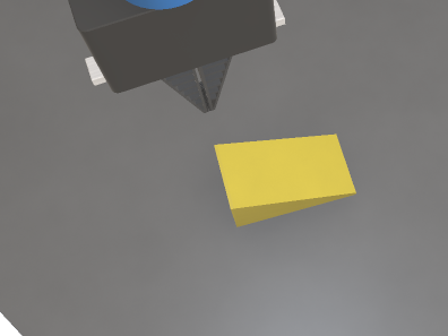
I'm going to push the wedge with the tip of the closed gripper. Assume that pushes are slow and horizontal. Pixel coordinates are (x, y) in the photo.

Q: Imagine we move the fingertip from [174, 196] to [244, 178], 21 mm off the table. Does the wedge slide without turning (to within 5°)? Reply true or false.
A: true
